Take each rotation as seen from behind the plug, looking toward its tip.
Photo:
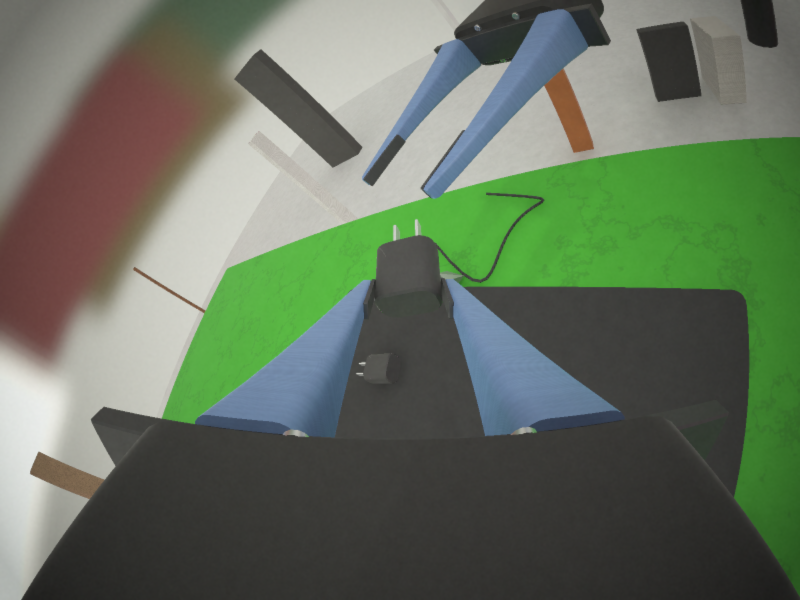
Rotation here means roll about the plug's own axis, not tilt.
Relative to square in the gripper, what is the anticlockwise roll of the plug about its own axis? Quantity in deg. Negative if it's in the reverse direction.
19

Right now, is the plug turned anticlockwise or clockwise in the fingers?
anticlockwise
